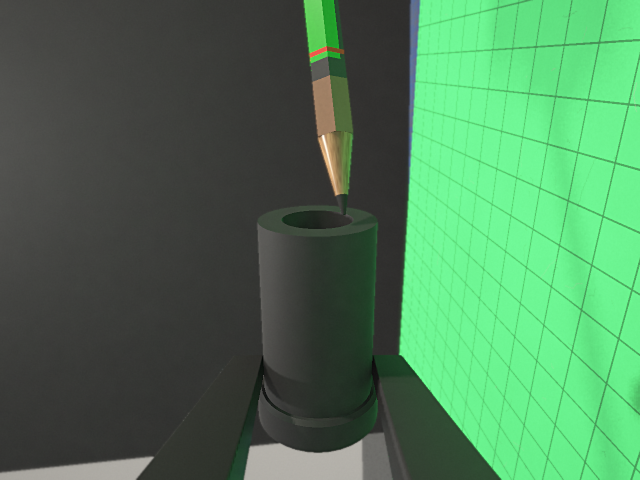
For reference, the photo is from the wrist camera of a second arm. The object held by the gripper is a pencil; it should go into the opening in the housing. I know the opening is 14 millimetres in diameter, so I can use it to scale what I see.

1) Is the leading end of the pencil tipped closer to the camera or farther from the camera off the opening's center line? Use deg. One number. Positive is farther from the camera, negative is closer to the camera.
-24
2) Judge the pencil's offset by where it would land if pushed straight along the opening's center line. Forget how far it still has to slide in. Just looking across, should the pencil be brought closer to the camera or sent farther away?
farther away
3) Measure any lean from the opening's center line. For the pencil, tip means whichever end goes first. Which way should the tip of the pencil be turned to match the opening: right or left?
Left
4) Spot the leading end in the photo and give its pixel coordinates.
(343, 214)
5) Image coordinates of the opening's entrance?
(317, 219)
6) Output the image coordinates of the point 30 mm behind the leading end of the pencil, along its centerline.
(327, 62)
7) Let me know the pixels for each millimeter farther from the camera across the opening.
1.3
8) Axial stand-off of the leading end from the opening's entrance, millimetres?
2.0 mm
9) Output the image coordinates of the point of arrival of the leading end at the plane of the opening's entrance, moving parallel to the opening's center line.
(343, 225)
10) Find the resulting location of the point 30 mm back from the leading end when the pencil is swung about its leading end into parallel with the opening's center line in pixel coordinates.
(346, 36)
